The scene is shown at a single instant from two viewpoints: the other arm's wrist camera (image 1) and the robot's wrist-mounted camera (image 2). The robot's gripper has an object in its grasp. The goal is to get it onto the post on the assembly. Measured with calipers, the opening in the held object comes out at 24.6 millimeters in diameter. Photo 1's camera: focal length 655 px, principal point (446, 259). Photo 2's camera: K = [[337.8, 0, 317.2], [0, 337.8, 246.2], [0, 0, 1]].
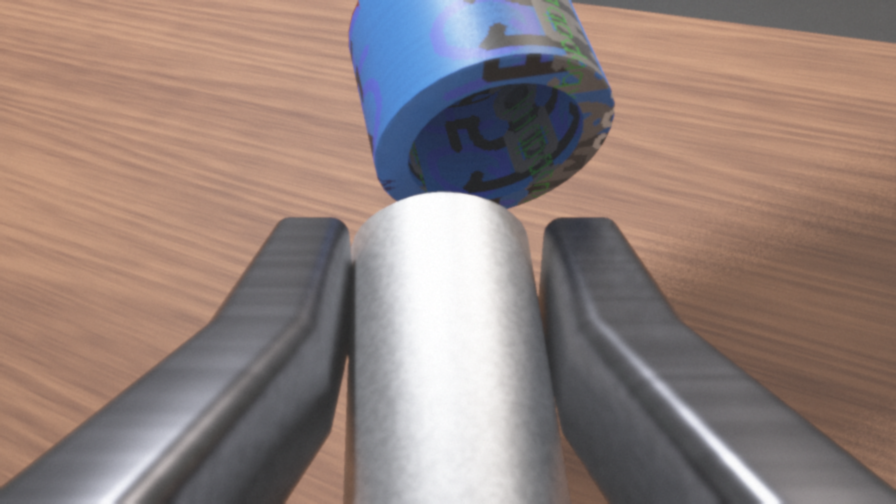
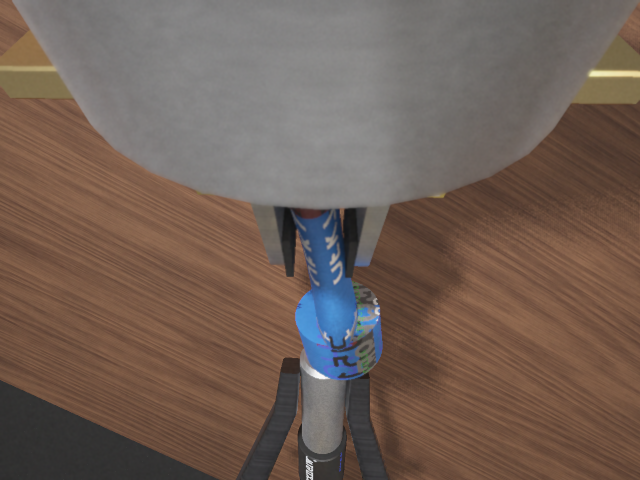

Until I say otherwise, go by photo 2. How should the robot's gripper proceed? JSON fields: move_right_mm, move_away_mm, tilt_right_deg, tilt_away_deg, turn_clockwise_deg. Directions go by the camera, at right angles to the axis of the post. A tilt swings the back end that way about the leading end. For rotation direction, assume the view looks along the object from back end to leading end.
{"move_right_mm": -8.5, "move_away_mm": 4.0, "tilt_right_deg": 9, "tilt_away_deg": 7, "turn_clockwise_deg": 0}
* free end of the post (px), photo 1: (439, 240)
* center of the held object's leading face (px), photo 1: (496, 148)
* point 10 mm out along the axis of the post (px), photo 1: (436, 183)
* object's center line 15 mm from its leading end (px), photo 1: (470, 69)
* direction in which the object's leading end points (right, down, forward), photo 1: [0.22, 0.86, -0.46]
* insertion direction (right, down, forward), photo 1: [0.06, 0.81, -0.58]
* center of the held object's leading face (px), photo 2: (343, 344)
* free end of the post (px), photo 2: (324, 355)
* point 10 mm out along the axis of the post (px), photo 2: (324, 339)
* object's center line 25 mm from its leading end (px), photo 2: (336, 306)
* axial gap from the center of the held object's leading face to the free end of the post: 11.9 mm
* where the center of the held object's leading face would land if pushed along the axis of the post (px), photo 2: (342, 363)
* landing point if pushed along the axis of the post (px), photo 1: (505, 216)
